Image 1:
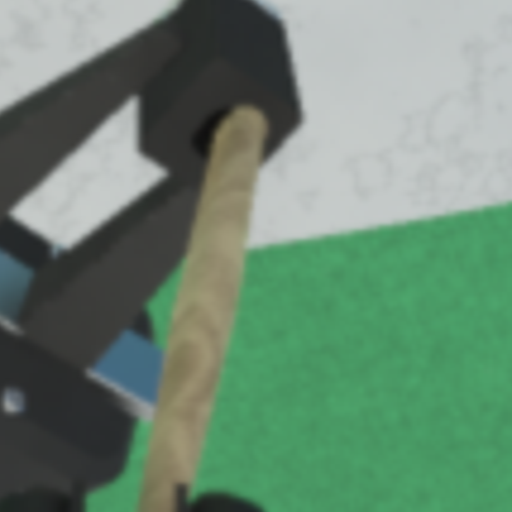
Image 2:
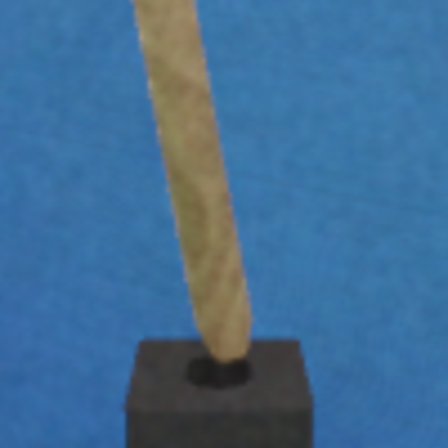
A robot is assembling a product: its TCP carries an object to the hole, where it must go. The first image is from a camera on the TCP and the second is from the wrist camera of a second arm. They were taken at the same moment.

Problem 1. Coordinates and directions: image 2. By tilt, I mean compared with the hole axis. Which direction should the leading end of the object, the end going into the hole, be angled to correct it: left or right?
left

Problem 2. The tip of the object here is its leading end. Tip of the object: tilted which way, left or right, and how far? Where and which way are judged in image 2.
10° to the right

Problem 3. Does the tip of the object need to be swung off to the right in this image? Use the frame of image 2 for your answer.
No.

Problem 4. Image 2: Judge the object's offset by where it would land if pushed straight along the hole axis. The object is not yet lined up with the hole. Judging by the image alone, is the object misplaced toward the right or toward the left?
Toward the right

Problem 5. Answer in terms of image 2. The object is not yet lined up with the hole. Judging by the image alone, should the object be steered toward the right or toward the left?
Toward the left

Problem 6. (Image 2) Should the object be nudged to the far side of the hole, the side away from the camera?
No
